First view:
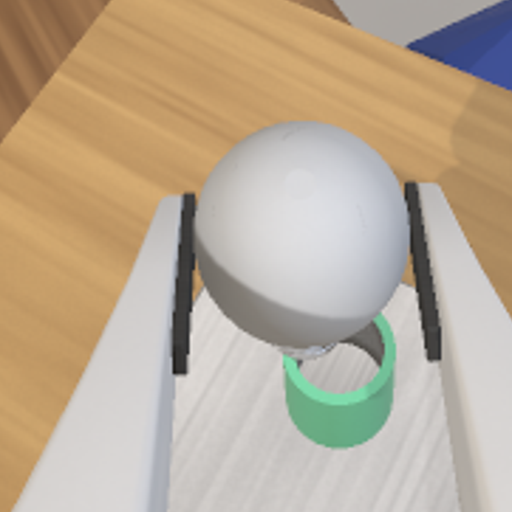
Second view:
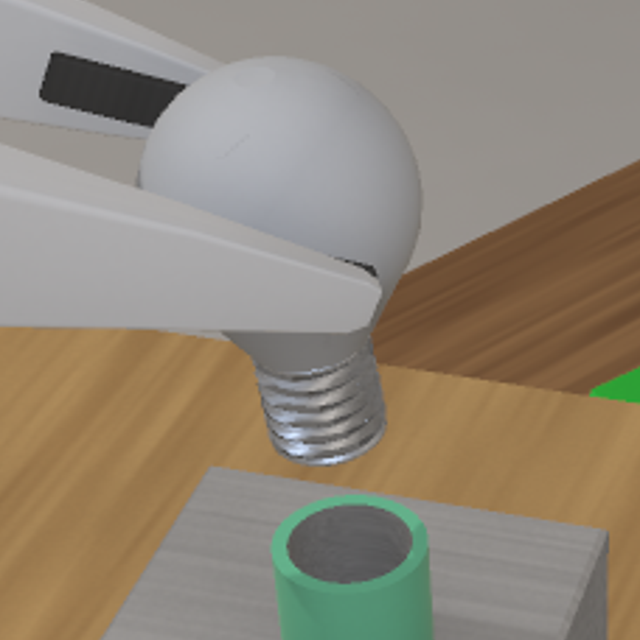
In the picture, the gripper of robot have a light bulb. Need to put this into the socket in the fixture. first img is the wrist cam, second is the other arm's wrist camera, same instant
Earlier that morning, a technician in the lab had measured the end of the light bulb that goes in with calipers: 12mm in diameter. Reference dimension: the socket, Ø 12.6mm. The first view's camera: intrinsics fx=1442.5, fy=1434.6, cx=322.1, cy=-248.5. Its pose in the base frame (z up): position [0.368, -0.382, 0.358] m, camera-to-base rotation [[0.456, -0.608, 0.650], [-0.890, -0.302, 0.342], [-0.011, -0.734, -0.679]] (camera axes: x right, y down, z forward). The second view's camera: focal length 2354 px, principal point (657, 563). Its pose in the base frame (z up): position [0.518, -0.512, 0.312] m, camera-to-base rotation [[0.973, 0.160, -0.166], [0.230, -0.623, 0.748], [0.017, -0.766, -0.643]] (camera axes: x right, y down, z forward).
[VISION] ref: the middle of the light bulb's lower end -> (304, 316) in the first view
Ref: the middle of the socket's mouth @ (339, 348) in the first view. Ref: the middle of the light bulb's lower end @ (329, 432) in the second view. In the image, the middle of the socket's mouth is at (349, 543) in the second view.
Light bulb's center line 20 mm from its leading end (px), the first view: (302, 256)
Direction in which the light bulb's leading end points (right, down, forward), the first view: [0.00, 0.67, 0.74]
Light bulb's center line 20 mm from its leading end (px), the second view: (294, 265)
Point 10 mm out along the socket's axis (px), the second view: (342, 464)
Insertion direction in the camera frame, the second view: [-0.02, 0.77, 0.64]
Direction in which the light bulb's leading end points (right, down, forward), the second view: [0.07, 0.74, 0.66]
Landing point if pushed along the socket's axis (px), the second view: (337, 516)
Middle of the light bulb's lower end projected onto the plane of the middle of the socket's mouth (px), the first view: (306, 352)

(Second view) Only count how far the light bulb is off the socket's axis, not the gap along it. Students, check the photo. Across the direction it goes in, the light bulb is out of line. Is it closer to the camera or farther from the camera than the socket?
Farther

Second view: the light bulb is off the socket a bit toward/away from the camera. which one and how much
away, 4.5 mm

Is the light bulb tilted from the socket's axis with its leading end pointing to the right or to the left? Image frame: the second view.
Right

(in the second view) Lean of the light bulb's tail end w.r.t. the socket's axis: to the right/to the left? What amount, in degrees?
5° left

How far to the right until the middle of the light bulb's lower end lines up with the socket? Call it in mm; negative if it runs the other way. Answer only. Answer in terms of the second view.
1.0

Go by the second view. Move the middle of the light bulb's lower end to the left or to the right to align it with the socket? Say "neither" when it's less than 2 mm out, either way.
neither
